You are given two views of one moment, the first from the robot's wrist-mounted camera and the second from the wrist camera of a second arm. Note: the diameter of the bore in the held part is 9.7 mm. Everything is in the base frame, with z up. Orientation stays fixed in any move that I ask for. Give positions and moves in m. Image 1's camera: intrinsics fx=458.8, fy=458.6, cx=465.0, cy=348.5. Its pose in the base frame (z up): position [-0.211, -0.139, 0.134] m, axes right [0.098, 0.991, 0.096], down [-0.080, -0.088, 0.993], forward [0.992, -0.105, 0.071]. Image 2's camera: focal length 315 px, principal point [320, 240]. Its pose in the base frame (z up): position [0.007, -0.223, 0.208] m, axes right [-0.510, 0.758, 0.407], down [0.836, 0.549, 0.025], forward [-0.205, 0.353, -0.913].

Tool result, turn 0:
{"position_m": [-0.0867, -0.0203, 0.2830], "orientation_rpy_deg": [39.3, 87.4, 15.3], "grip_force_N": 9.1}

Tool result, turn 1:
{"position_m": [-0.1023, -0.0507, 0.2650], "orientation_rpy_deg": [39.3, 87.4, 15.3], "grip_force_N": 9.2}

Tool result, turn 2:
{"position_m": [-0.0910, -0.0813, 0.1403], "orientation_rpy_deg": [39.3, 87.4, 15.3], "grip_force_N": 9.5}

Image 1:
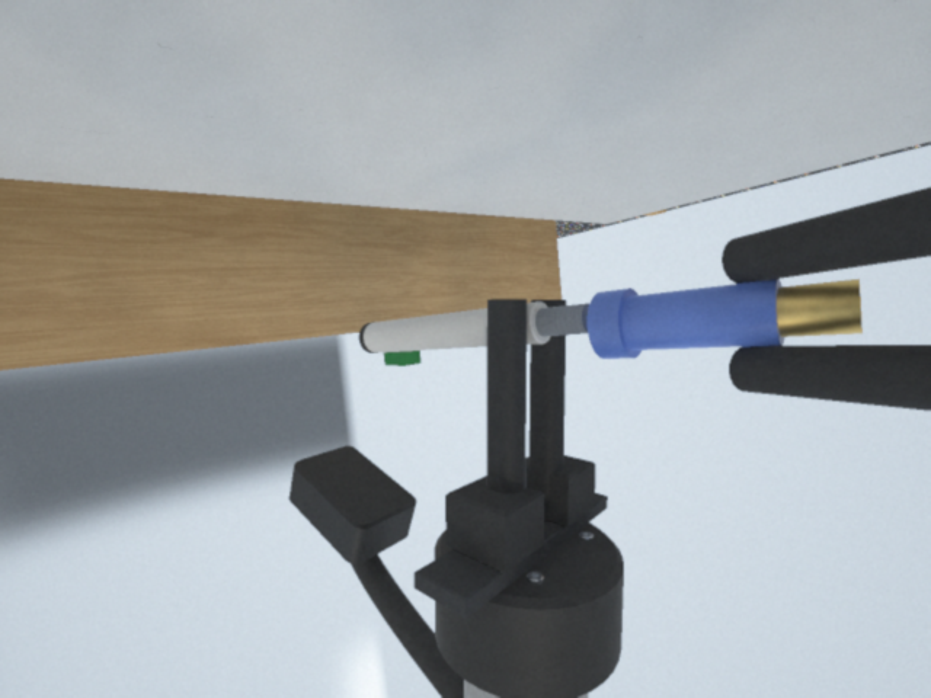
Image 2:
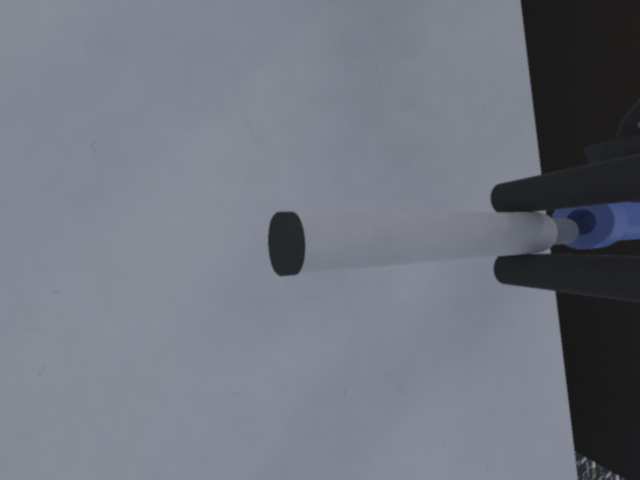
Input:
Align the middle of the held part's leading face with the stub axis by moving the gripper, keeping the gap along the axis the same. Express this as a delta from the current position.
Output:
[0.0026, 0.0018, -0.0024]
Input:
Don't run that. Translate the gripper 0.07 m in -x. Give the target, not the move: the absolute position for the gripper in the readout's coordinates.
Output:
[-0.1610, -0.0813, 0.1403]
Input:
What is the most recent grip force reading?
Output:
9.5 N
